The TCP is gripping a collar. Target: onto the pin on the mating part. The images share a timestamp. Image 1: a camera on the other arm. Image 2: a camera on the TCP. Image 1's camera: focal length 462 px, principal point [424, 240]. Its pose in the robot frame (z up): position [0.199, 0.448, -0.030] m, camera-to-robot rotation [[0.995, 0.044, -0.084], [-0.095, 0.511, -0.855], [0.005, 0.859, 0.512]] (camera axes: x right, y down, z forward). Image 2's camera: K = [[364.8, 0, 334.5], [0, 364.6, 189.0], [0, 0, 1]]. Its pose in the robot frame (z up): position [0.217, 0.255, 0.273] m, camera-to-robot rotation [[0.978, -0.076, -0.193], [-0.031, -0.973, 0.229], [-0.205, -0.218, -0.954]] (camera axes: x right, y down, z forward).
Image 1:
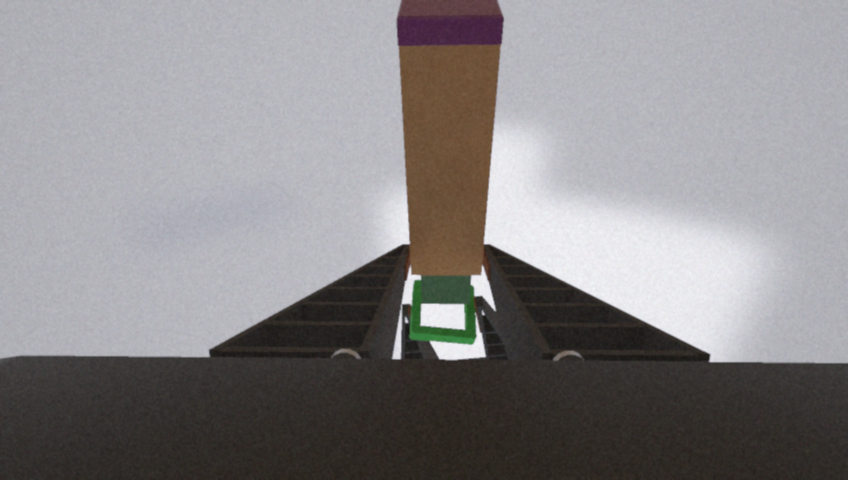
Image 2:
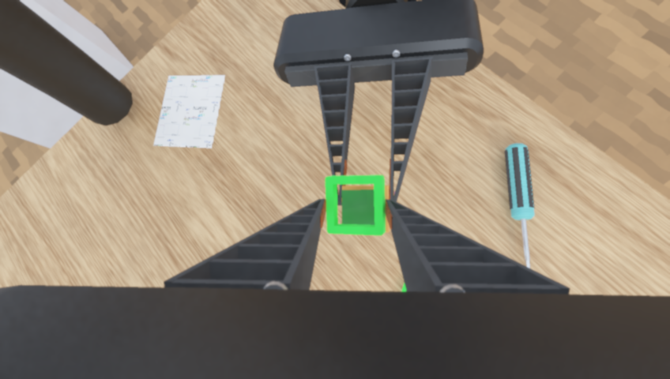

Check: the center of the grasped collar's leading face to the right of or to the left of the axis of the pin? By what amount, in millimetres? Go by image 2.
0 mm
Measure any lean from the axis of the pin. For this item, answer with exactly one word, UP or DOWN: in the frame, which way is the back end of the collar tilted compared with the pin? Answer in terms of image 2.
DOWN
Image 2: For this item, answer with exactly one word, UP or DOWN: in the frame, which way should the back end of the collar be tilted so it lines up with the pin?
UP
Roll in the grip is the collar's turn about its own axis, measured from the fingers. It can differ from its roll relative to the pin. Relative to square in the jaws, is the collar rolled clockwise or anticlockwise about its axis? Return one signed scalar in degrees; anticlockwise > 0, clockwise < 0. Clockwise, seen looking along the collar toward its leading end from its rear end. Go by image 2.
2
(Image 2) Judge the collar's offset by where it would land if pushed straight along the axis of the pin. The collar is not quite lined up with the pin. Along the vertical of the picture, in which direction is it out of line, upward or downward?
Upward
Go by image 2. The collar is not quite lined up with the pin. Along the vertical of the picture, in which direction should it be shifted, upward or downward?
Downward
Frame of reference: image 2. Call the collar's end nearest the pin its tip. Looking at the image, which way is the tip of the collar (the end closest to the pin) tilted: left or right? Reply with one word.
right
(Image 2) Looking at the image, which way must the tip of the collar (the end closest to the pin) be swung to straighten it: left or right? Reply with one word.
left
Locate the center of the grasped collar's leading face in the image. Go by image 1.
[444, 307]
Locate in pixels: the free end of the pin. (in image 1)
[445, 286]
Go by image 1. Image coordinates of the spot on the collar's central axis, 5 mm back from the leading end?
[442, 313]
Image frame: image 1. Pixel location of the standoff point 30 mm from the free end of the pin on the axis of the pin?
[444, 331]
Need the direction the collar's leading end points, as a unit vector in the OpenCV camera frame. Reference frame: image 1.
[0.13, -0.66, -0.74]
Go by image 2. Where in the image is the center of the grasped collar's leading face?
[356, 204]
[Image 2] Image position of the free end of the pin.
[360, 208]
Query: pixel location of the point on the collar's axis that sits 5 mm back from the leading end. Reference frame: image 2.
[353, 205]
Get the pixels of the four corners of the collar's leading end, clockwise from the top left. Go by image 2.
[329, 175], [384, 174], [385, 233], [330, 231]
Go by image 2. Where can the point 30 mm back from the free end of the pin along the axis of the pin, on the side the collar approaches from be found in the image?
[351, 208]
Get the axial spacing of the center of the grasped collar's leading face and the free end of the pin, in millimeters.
11 mm
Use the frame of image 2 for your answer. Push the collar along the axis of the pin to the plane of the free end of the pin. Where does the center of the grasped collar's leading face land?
[359, 204]
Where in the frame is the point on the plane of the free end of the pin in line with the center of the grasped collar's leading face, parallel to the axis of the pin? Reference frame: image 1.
[444, 290]
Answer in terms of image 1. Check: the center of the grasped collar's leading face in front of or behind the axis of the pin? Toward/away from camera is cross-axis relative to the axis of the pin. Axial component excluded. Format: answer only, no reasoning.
in front
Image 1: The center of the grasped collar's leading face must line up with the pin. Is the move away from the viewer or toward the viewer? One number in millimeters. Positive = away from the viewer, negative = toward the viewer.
2
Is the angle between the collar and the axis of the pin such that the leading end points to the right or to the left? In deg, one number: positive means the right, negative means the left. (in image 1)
9
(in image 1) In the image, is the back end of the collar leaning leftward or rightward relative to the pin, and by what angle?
Leftward, 9°
